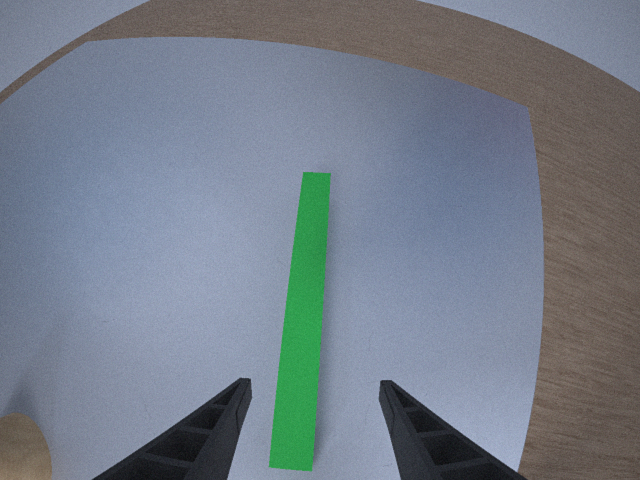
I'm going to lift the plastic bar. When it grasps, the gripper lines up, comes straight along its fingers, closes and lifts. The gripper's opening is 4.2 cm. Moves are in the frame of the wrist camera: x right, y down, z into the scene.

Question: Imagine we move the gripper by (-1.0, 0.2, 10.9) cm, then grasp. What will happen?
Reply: It's held firmly, and lifts cleanly.

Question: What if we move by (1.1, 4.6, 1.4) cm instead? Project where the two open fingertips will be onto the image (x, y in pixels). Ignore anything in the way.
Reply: (291, 469) and (391, 467)

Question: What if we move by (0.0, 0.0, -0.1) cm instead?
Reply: (251, 388) and (379, 390)
